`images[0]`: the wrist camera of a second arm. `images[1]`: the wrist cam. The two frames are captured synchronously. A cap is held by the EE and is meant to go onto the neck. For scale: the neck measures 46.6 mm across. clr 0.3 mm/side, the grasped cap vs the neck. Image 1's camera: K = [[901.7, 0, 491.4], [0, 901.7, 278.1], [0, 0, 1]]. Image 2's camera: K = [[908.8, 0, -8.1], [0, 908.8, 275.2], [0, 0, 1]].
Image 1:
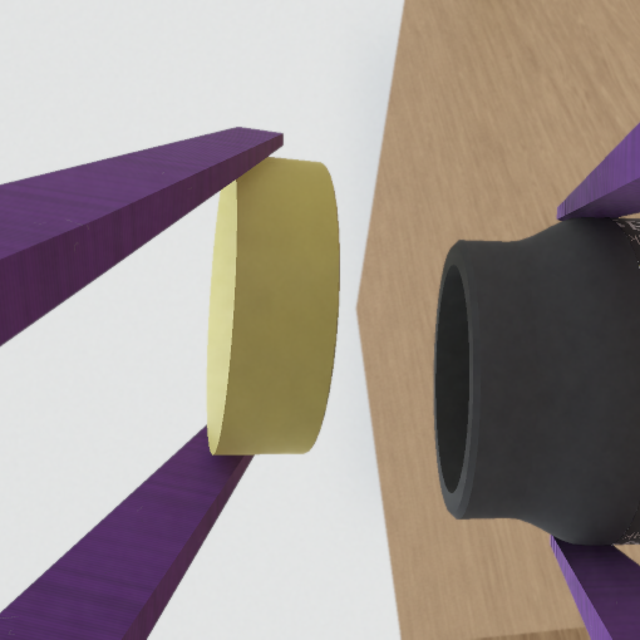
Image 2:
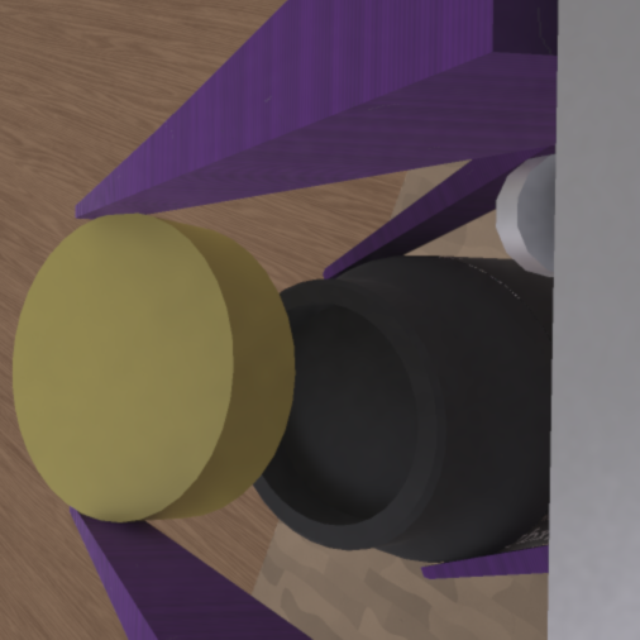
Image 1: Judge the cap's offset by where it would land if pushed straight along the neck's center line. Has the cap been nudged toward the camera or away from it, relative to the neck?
Away from it

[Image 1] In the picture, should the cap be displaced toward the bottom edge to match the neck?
Yes

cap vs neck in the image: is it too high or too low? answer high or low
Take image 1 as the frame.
high

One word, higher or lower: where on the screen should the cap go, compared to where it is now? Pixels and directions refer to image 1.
lower

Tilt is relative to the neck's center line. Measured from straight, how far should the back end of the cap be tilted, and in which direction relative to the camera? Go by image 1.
10°, away from the camera

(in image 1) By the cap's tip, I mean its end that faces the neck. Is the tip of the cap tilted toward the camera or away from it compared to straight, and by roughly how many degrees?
Away from the camera, 10°

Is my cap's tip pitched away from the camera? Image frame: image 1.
Yes.
